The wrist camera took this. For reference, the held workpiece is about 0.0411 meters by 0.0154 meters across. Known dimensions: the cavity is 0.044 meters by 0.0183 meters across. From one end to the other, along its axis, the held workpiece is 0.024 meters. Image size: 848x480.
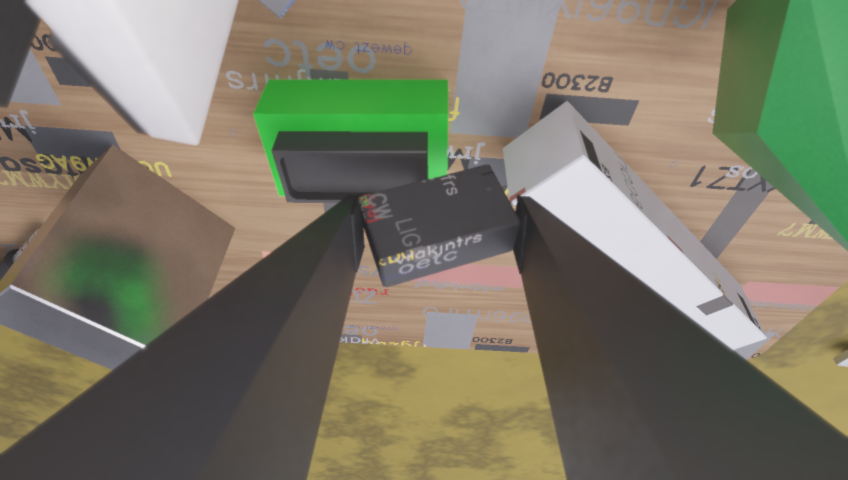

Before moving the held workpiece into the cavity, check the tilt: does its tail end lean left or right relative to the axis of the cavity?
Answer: right
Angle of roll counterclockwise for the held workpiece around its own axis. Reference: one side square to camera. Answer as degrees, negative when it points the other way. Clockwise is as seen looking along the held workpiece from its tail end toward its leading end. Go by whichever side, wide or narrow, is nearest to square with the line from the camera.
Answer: -15
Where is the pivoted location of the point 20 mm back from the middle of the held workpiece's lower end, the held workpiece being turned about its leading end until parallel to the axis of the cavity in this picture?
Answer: (423, 243)
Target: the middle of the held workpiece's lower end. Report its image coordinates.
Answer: (425, 194)
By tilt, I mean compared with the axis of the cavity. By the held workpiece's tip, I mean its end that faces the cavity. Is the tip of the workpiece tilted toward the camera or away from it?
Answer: toward
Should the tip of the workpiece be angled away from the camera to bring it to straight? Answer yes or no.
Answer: yes
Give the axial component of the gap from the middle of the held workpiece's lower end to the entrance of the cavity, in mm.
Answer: 7.8 mm
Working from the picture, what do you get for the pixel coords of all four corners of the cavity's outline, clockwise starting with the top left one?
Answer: (278, 156), (421, 156), (422, 200), (290, 199)
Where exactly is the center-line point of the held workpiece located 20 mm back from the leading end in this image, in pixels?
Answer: (447, 246)
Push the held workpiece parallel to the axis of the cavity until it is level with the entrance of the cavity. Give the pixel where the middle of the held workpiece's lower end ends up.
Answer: (425, 177)
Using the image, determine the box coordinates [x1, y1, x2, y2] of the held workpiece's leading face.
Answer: [360, 164, 487, 224]
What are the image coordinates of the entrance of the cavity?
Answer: (353, 179)
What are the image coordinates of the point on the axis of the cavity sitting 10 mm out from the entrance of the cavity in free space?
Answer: (349, 200)
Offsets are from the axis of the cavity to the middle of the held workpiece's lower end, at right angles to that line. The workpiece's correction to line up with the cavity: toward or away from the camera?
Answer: Away
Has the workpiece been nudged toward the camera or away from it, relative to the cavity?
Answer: Toward it
